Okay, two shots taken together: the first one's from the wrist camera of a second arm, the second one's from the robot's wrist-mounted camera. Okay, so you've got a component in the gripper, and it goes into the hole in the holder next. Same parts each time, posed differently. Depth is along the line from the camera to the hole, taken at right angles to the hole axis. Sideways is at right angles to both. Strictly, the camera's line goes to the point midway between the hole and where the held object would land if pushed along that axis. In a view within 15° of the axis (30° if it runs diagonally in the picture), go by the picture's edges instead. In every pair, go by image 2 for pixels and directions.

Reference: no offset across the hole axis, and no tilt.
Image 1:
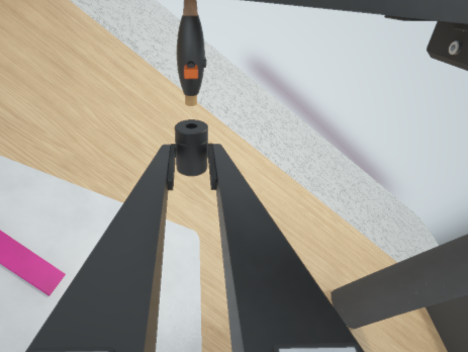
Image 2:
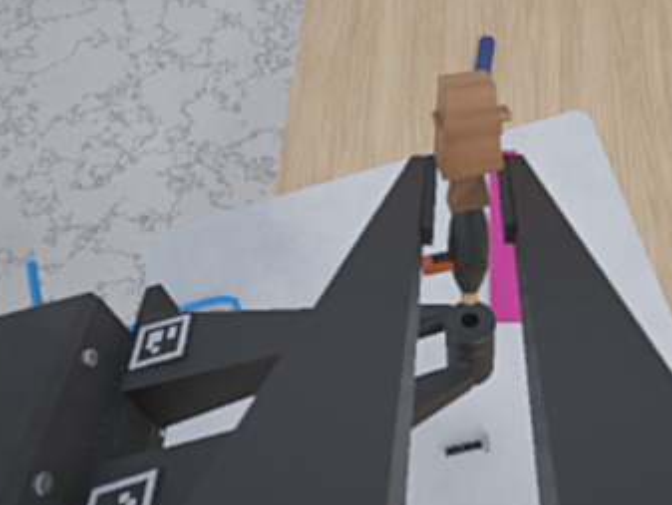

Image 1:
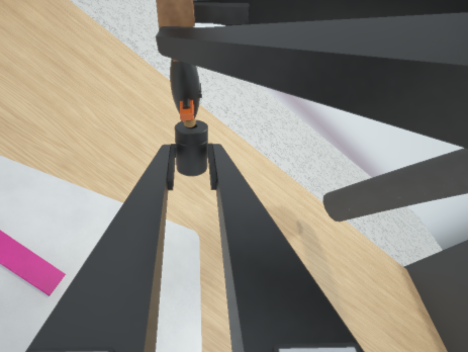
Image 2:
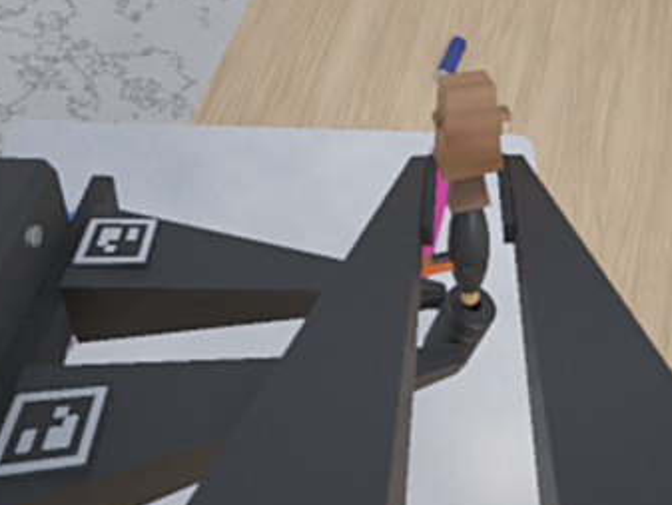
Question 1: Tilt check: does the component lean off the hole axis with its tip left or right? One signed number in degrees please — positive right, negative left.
19

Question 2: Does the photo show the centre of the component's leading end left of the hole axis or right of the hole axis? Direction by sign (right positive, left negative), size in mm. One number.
-2
